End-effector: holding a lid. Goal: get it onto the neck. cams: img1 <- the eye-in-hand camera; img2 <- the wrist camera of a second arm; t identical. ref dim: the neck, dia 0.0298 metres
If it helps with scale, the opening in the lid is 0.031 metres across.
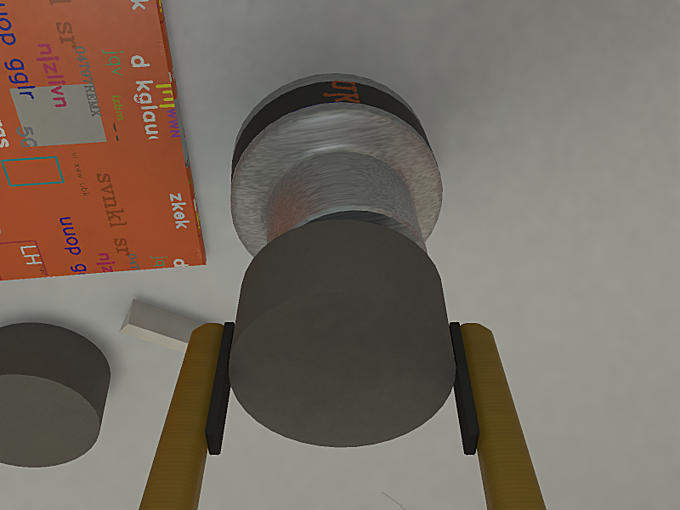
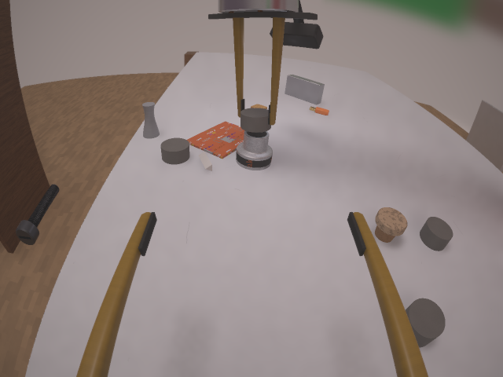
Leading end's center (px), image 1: (341, 300)
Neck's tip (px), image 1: (349, 274)
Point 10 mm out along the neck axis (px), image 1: (355, 311)
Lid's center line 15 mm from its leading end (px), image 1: (342, 363)
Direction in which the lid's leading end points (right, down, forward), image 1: [0.00, -0.62, 0.78]
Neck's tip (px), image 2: (256, 132)
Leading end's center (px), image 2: (255, 126)
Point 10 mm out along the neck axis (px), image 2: (257, 125)
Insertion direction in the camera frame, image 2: [-0.09, 0.79, 0.61]
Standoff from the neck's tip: 7.0 mm
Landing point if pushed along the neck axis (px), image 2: (255, 132)
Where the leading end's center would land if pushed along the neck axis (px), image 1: (338, 275)
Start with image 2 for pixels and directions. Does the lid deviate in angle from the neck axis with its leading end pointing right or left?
Right
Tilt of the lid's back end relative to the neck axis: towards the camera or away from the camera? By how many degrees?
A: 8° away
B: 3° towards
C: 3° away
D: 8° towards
C
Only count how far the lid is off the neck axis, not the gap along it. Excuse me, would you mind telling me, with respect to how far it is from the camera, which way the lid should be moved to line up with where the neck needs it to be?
Nearer the camera
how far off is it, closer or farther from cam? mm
farther, 1.1 mm
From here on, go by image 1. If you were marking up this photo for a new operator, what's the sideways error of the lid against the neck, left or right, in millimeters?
Left, 2.0 mm
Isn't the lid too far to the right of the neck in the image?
No
